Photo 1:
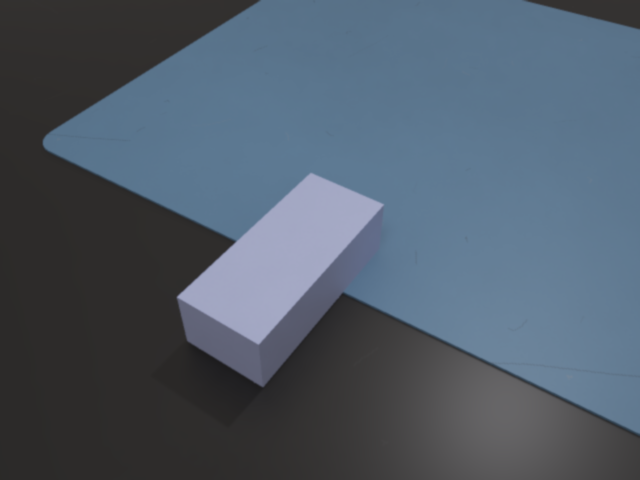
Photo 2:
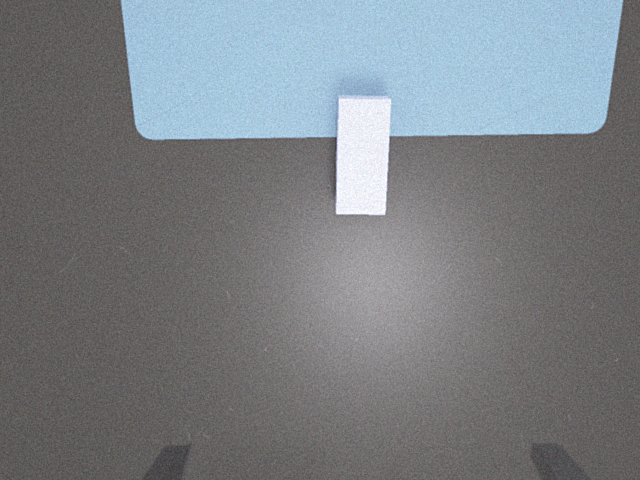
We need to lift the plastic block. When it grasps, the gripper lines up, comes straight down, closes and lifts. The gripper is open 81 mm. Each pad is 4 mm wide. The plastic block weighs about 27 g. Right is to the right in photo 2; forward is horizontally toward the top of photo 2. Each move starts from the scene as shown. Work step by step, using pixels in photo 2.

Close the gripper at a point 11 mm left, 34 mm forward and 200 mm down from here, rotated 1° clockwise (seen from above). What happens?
Open fingertips: [242, 151] and [392, 152]
Their height above the table: 8 mm
Way in: clear.
The fingers overlap it by 11 mm from their tips.
Width at the pads: 26 mm
Once gripped, the pads press on it head-on.
Weight: about 27 g
Center of mass: [361, 155], 1 mm horizontally from the middle of where it's gripped
The pads can hold that.
Answer: It's held firmly, and lifts cleanly.

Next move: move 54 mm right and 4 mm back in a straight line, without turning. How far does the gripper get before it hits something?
Path of the gripper's tip: [361, 450] to [586, 463]
Height above the table: 208 mm to 208 mm
Nothing is in the way.
Answer: All the way

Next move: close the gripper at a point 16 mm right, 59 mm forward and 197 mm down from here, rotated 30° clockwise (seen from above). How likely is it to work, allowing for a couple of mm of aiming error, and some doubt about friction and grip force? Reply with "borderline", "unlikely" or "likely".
Open fingertips: [300, 64] and [433, 143]
Their height above the table: 10 mm
Way in: clear.
The fingers overlap it by 8 mm from their tips.
They meet a corner or a slope.
That's too steep for friction to hold.
Answer: unlikely

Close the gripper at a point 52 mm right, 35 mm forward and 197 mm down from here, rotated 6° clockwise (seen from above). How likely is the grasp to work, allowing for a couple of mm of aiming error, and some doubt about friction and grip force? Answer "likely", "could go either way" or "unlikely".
Open fingertips: [360, 144] and [510, 159]
Their height above the table: 10 mm
Way in: a finger hits the plastic block at [360, 143].
Answer: unlikely

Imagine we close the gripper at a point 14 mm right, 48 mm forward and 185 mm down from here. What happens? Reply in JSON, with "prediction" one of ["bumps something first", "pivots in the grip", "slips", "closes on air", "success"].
Open fingertips: [285, 129] and [445, 129]
Their height above the table: 22 mm
Way in: clear.
Between the pads: nothing. They close 3 mm short of it.
Answer: {"prediction": "closes on air"}
